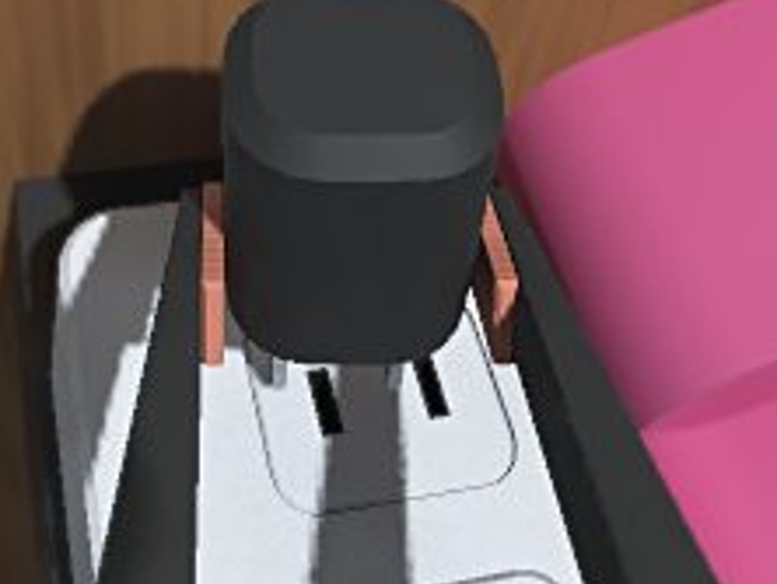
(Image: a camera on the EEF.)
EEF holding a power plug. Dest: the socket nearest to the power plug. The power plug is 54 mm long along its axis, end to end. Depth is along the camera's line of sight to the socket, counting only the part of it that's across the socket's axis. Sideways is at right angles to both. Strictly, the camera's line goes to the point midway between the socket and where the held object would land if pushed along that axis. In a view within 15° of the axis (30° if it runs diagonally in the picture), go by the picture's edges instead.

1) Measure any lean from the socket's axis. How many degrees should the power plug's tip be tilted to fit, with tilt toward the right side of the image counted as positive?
-7°

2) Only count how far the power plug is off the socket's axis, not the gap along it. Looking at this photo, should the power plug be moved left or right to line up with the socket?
It should be moved right.

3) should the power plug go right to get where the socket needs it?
yes

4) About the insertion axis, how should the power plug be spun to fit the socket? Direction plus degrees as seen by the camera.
CCW 12°

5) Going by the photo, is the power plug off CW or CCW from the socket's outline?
It's off 12° CW.
